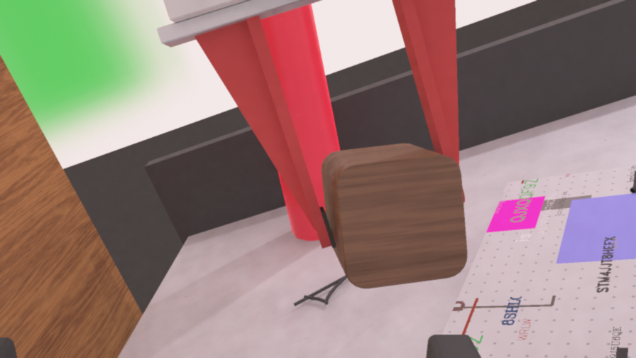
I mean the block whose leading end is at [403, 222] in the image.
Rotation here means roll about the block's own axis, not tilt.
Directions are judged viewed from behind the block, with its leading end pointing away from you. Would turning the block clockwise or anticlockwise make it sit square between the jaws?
Clockwise
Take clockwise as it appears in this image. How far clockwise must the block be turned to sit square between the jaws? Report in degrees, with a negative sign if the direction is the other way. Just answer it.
-11
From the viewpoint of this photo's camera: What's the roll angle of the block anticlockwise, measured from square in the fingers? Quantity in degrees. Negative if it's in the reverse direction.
-11
